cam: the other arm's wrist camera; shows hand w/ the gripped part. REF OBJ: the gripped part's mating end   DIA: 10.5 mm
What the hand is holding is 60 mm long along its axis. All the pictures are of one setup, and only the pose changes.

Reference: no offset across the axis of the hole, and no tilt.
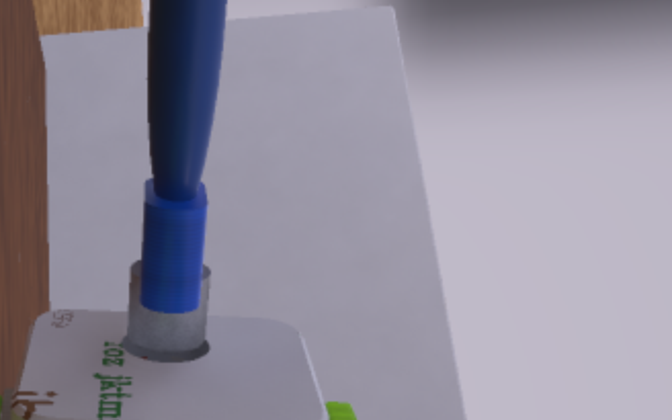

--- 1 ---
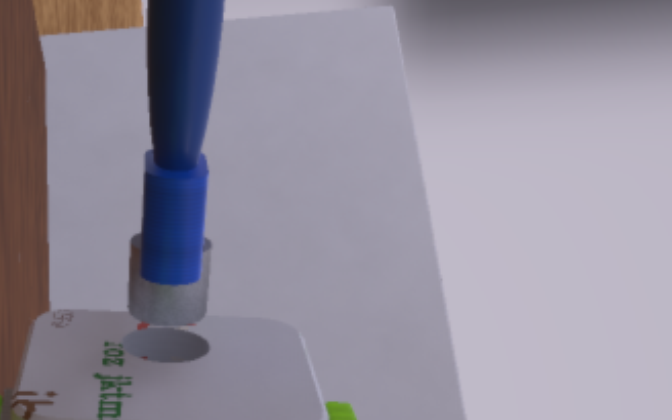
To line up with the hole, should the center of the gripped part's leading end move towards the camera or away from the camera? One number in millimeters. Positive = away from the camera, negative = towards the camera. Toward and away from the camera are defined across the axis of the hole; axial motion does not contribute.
0.0
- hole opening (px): (165, 344)
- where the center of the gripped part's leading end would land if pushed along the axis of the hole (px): (164, 344)

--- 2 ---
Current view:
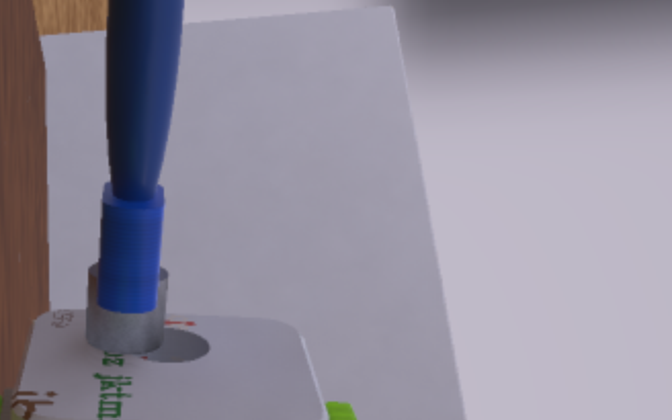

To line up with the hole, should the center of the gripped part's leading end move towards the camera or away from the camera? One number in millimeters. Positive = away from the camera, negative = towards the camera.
+0.3
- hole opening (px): (165, 344)
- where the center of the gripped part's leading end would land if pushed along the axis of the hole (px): (124, 343)

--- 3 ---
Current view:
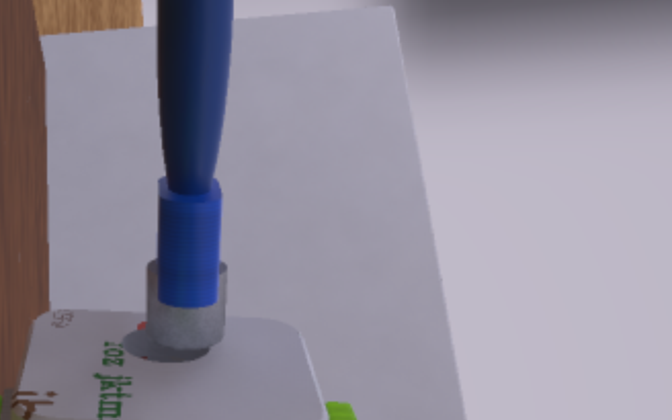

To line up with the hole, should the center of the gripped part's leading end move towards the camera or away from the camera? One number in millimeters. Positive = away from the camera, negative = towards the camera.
+0.3
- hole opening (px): (165, 344)
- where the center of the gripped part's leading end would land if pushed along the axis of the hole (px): (184, 346)

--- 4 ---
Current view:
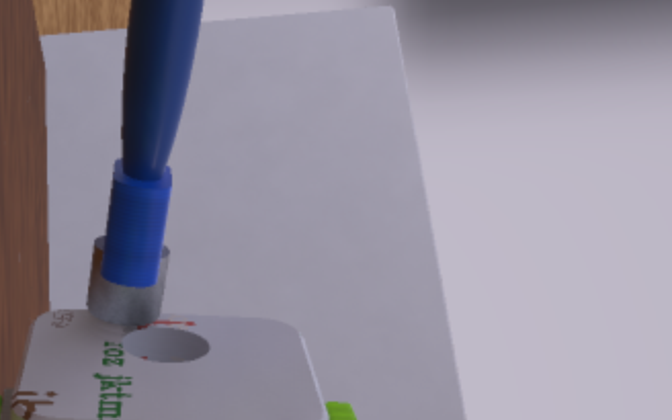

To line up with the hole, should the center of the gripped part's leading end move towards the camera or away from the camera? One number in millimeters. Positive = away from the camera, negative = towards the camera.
-8.2
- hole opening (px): (165, 344)
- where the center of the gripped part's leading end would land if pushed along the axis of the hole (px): (122, 319)

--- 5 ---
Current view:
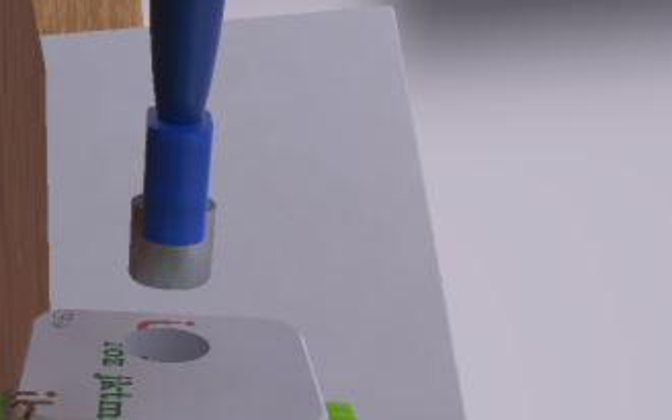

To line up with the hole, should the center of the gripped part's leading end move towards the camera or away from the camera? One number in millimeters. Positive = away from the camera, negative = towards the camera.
+2.7
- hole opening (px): (165, 344)
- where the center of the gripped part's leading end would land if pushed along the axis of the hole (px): (164, 352)

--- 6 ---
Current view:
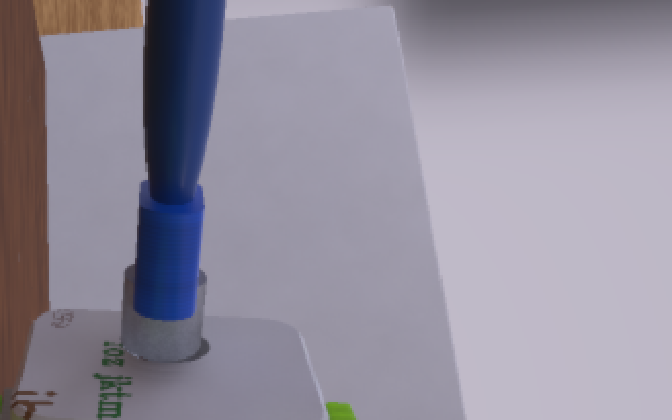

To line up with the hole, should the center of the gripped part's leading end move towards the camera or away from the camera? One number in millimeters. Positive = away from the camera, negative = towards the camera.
+4.4
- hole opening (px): (165, 344)
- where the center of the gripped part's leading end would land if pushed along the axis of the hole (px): (159, 357)
